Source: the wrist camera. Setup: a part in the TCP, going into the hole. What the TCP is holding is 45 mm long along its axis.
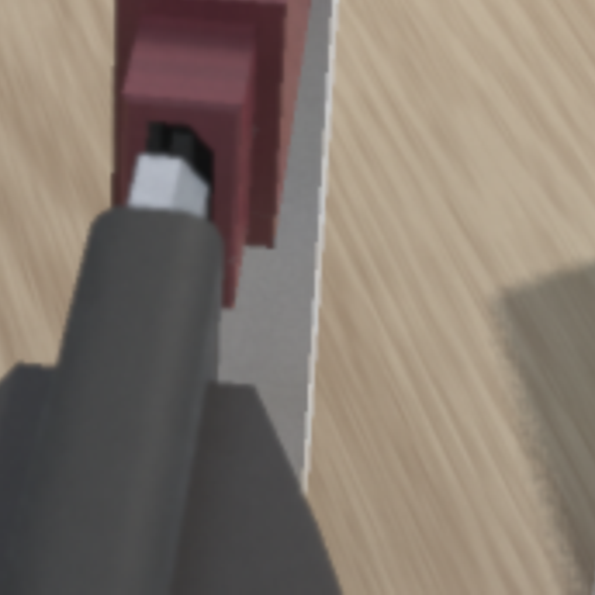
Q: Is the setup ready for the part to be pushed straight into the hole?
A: Yes. It's lined up and straight, so slide it straight in.
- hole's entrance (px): (178,207)
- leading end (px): (172,240)
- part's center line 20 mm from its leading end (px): (130,446)
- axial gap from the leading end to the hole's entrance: 4 mm
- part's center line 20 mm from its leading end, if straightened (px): (130,446)
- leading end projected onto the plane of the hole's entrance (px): (178,207)
